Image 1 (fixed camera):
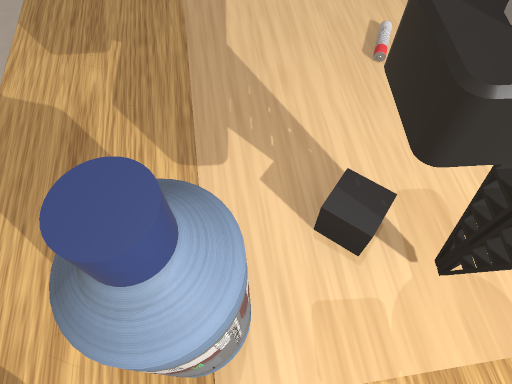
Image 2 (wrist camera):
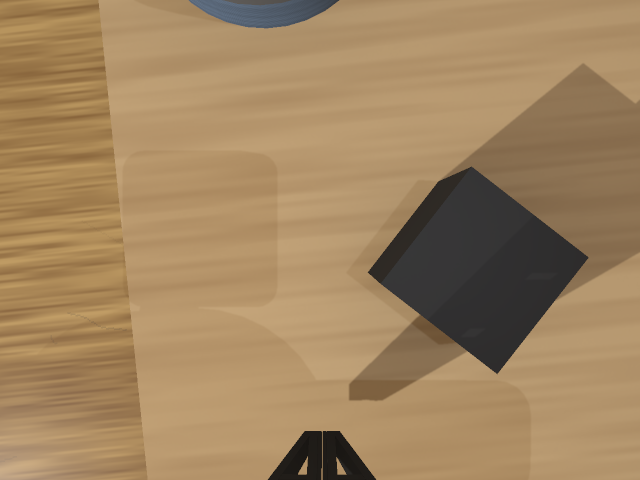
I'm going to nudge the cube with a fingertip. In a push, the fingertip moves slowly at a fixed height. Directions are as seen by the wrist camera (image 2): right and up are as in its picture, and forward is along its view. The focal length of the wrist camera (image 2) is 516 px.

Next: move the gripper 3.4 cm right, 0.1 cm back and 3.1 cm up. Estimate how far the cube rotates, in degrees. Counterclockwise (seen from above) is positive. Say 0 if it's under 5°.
21

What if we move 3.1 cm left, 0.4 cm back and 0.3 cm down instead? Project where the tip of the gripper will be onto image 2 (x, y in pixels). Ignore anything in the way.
[202, 457]
